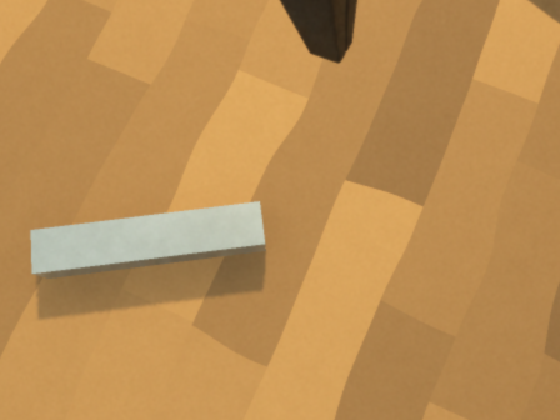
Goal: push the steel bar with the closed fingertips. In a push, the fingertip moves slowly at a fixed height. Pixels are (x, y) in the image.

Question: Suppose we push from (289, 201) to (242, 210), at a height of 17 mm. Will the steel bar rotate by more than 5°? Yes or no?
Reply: No
